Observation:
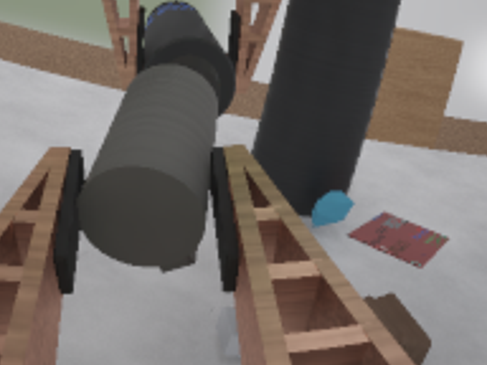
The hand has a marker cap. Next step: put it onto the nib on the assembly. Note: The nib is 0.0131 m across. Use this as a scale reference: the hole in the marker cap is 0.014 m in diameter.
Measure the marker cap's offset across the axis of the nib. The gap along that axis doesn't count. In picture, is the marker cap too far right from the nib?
No
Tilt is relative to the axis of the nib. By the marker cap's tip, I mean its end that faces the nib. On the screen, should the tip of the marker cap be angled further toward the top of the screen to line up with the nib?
No
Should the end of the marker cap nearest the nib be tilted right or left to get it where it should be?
left
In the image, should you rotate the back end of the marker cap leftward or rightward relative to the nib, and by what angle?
Rightward, 8.5°
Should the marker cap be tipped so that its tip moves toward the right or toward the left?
Its tip should move toward the left.
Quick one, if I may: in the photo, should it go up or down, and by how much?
Down, 3 mm
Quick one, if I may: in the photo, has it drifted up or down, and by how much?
Up, 3 mm
